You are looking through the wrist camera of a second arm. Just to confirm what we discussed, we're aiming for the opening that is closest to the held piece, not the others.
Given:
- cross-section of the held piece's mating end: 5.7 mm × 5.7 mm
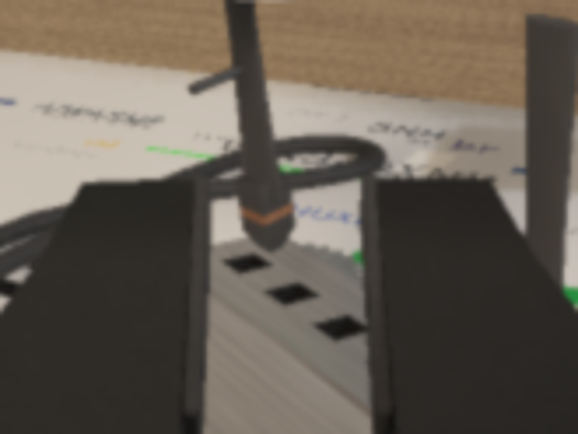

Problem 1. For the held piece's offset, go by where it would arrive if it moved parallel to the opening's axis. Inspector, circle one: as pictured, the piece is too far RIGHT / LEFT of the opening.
Left

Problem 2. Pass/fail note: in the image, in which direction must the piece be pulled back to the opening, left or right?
Right

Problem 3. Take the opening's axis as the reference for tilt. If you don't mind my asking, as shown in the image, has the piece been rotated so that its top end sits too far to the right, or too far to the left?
Its top end sits 6° too far to the left.

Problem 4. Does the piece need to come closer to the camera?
No.

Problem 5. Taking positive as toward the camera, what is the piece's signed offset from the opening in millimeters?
+2.4 mm

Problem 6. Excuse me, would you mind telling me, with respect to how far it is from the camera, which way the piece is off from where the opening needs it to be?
Too near the camera

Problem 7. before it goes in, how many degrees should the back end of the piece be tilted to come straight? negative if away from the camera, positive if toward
-6°
